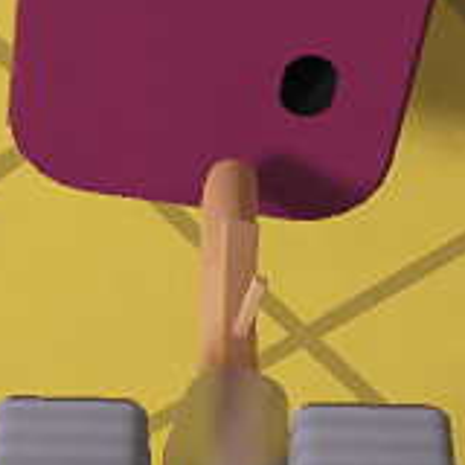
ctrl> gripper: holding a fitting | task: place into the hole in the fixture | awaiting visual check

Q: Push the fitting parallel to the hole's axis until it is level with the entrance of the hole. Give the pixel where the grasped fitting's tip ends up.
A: (230, 151)

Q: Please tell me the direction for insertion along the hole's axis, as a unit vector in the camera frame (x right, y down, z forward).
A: [0.10, -0.53, 0.84]

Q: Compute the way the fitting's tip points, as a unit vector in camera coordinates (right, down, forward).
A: [0.10, -0.53, 0.84]

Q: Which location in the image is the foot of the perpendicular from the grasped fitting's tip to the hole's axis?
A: (310, 118)

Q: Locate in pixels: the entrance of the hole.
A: (308, 86)

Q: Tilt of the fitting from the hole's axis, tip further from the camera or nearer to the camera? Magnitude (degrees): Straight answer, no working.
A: 0°

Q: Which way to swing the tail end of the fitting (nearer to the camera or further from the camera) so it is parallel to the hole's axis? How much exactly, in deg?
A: 0°

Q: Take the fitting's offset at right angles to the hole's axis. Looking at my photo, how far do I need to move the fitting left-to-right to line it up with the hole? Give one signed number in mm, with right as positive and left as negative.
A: +5.9 mm

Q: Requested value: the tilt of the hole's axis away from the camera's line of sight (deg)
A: 33

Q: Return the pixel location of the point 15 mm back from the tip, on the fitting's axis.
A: (226, 322)

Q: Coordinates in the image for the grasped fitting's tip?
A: (229, 184)

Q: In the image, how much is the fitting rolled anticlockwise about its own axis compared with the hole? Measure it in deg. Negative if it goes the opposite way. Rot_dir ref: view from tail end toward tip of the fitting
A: -8

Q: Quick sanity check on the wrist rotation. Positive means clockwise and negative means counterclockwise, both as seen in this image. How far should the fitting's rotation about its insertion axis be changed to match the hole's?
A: -8°

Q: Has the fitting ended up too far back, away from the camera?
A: Yes

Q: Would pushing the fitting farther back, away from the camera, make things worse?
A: Yes

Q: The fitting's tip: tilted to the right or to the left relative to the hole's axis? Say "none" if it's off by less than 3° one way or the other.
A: none

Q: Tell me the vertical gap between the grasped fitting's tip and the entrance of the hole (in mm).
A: 4.3

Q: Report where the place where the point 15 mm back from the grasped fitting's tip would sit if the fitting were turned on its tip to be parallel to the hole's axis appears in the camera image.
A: (226, 322)
